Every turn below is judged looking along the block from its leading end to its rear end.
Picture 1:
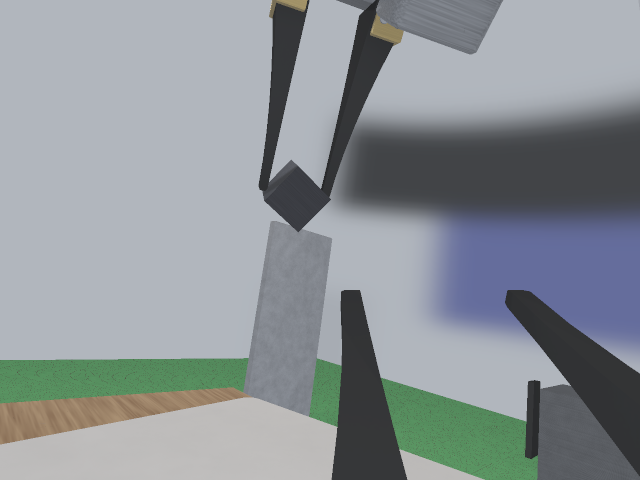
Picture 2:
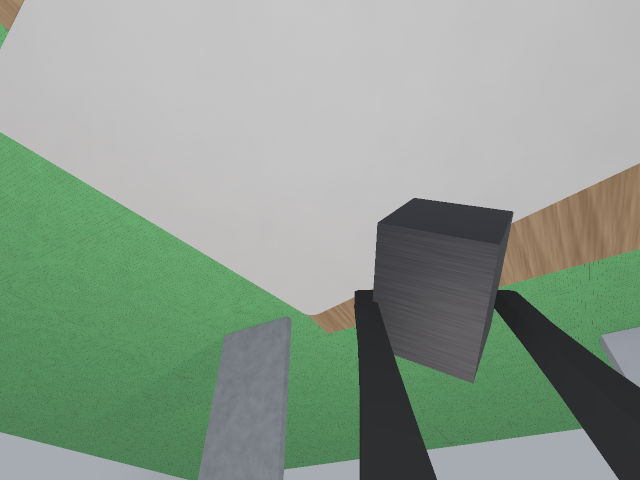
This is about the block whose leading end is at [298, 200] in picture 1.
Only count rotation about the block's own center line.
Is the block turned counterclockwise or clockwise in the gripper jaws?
Clockwise
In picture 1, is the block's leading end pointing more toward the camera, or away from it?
Toward
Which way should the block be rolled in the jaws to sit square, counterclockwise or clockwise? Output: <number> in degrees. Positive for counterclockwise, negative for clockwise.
32
